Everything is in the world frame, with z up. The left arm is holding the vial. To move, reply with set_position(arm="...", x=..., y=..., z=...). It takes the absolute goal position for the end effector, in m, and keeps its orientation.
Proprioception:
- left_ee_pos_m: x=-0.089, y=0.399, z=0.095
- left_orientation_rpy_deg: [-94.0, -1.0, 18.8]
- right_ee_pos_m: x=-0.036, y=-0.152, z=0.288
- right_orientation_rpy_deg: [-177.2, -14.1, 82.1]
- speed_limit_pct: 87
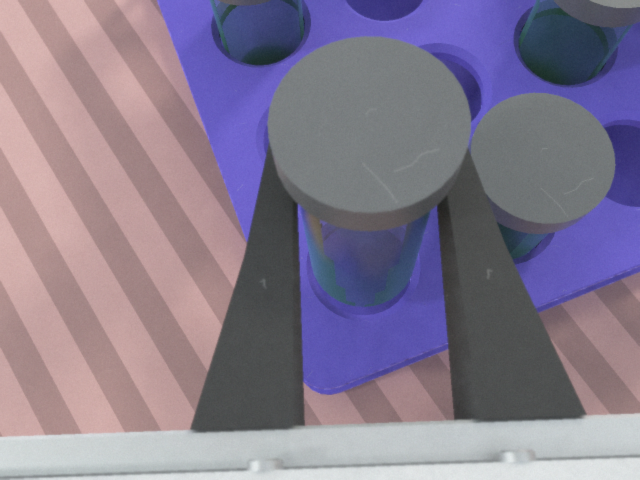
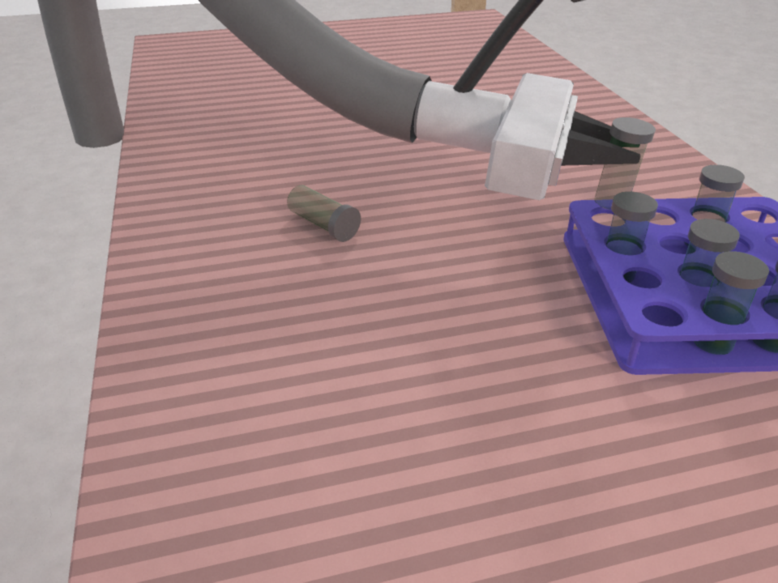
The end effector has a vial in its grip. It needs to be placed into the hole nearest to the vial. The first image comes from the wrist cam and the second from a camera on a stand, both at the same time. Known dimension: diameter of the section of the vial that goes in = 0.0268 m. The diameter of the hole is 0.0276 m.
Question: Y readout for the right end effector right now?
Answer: -0.152
